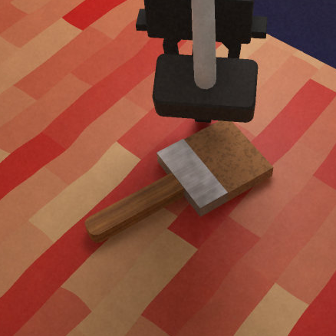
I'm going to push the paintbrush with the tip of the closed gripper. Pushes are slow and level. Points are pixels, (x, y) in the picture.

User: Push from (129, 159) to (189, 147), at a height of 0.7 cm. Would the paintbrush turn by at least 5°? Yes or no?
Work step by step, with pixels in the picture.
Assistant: In the picture, it goes mostly right.
The center of mass is at (190, 177).
The push's line passes above the center of mass.
Pushing right, above the center of mass, turns it clockwise.
Answer: Yes
